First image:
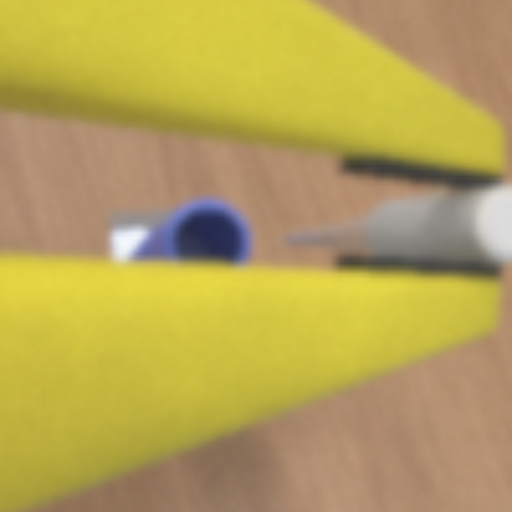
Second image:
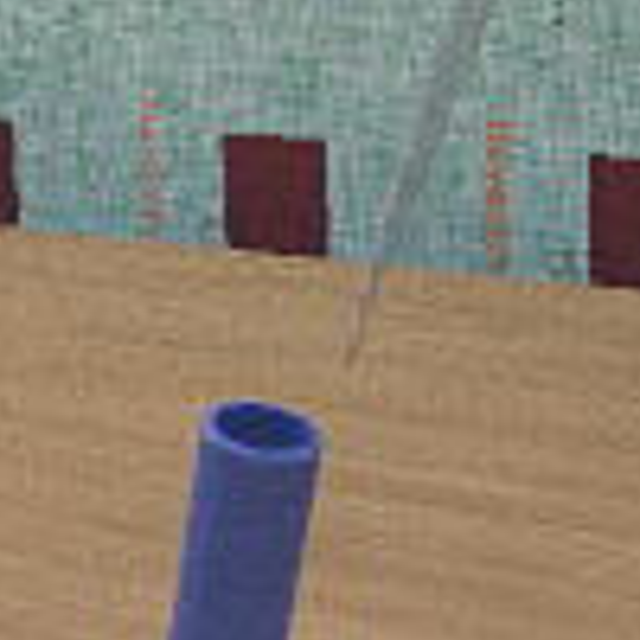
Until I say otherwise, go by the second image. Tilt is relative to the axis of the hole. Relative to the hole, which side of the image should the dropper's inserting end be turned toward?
Right

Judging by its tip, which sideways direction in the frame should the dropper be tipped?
Right

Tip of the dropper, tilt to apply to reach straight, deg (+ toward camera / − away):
-3°

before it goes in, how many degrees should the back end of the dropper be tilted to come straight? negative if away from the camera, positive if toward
+3°

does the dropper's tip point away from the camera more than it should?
no

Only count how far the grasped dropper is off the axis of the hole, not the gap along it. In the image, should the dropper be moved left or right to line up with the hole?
Left

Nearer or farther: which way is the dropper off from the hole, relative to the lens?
Farther
